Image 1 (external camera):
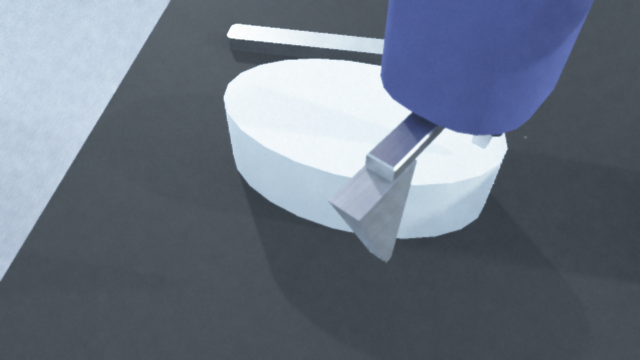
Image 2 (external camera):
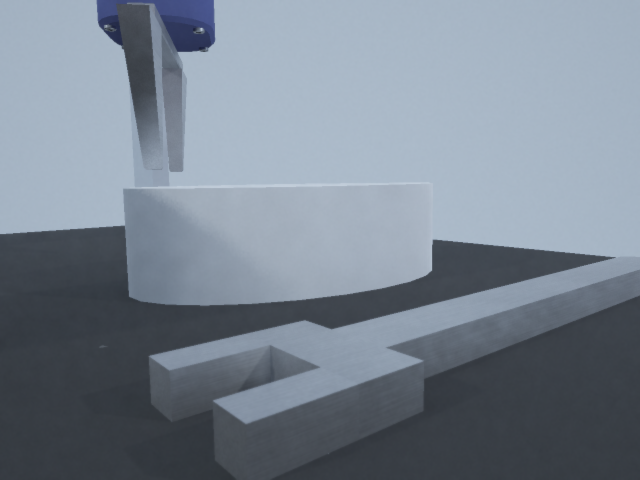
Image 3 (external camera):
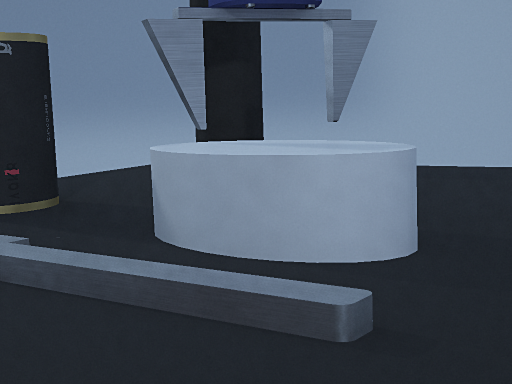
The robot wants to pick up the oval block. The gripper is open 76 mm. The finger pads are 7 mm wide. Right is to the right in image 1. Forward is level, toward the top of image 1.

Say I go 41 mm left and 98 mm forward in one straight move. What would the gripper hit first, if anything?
Nothing
